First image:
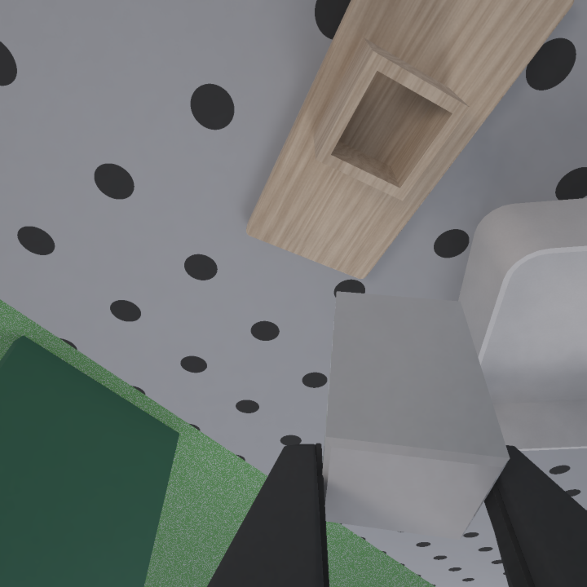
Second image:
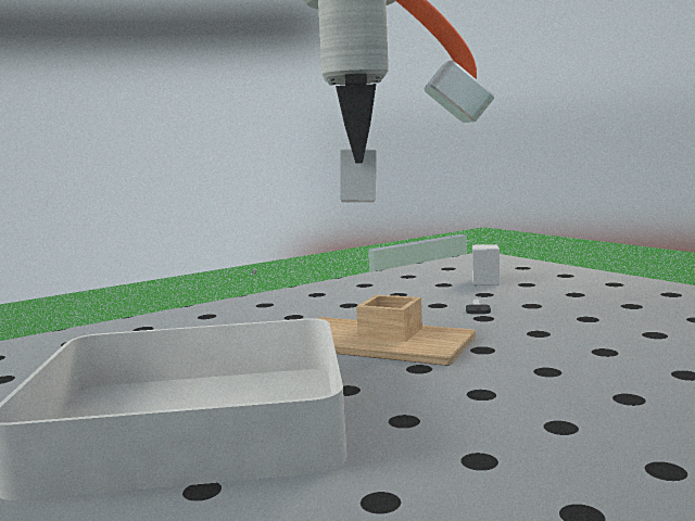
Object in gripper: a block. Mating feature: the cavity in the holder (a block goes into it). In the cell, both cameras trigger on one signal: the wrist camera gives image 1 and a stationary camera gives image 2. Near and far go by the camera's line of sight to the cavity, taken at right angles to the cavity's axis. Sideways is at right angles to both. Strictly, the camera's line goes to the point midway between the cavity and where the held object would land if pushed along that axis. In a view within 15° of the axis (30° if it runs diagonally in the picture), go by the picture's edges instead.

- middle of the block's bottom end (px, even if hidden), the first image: x=388, y=337
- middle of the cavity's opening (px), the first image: x=389, y=134
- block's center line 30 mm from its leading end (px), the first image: x=398, y=460
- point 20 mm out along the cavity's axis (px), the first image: x=401, y=159
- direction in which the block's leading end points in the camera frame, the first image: [0.13, -0.60, 0.79]
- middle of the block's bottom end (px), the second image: x=357, y=201
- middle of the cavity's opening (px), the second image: x=389, y=301
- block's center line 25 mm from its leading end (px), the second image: x=358, y=166
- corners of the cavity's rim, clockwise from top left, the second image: x=363, y=305, x=378, y=296, x=414, y=298, x=400, y=308
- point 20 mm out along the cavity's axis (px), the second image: x=388, y=274
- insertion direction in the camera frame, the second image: [0.05, 0.98, 0.18]
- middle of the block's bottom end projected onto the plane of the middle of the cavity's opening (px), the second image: x=362, y=299
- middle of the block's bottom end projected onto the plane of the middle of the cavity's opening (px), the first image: x=353, y=188
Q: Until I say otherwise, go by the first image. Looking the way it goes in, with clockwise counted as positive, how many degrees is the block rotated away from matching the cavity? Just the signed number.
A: -25.5
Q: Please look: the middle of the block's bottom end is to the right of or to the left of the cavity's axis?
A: left
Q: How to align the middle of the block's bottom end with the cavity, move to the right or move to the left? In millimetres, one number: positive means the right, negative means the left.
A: +17.3
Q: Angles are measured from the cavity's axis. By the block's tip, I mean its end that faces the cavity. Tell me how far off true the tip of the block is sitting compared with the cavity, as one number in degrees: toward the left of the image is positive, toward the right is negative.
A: -5.2°
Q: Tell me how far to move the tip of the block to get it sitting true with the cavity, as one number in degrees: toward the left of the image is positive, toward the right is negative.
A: 5.2°
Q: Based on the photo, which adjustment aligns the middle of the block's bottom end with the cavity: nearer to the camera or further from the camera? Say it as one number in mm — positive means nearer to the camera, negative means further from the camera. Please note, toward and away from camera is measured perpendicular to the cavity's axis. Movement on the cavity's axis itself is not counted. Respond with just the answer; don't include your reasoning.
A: +13.4
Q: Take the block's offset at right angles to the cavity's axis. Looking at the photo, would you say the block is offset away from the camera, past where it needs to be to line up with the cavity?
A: Yes
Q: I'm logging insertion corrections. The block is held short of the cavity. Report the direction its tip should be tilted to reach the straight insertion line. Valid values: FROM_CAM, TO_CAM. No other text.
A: TO_CAM
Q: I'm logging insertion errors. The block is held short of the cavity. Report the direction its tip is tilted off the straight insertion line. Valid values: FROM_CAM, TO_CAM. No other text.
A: FROM_CAM
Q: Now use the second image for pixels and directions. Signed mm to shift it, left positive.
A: -19.7 mm
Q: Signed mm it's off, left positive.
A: 19.7 mm
